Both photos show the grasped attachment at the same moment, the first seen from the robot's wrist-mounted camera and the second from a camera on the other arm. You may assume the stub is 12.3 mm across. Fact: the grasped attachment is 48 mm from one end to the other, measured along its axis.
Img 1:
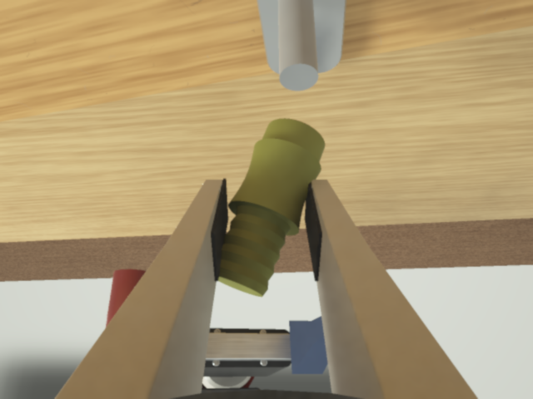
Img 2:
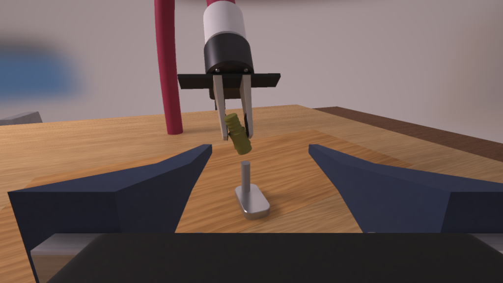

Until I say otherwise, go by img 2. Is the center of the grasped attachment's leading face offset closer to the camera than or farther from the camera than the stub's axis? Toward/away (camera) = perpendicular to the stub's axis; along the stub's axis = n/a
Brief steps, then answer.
Img 2: leading end at [245, 150], stub at [245, 162]
Img 1: leading end at [296, 136], stub at [298, 78]
Let g be the gap along the axis, d the offset away from img 2's camera, and s the offset to the right in img 2
s ≈ -0.3 mm
In img 2 it looks 15.0 mm out along the axis: 0.9 g + 0.44 d = 15.0
In img 1 it looks 17.1 mm out along the axis: 0.75 g - 0.63 d + 0.19 s = 17.1
Solving: g = 19.0 mm, d = -4.7 mm
=> Closer
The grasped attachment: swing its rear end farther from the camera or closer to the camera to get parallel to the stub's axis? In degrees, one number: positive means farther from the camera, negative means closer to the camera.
6
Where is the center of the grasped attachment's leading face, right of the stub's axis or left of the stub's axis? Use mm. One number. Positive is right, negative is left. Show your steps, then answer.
Leading end at [245, 150], stub at [245, 162]
Gap along the axis ≈ 19.1 mm
Pushed straight on, it lands at [245, 164]
Its miss has a component of 0.2 px left
Scale that way ≈ 0.78 px/mm
Offset = 0.2 / 0.78 = 0.3 mm
=> -0.3
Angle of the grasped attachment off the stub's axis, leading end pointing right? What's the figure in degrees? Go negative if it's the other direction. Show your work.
Leading end at [245, 150]
30 mm back along its center line: [235, 129]
If it were straight, that would be at [244, 127]
The difference has a component of 8.6 px left
At about 0.85 px/mm, that's 8.6 / 0.85 = 10.1 mm
Its rear end leans asin(10.1 / 30) = 20° that way, so its leading end points right
=> 20
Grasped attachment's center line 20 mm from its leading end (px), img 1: [273, 193]
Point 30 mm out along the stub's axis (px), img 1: [302, 160]
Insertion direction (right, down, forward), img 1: [0.00, -0.92, 0.40]
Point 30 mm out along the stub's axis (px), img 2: [245, 141]
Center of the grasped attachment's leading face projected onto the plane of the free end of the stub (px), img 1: [294, 87]
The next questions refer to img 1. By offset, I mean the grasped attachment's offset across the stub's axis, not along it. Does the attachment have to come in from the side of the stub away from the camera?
Yes
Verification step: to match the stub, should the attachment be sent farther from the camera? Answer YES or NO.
NO
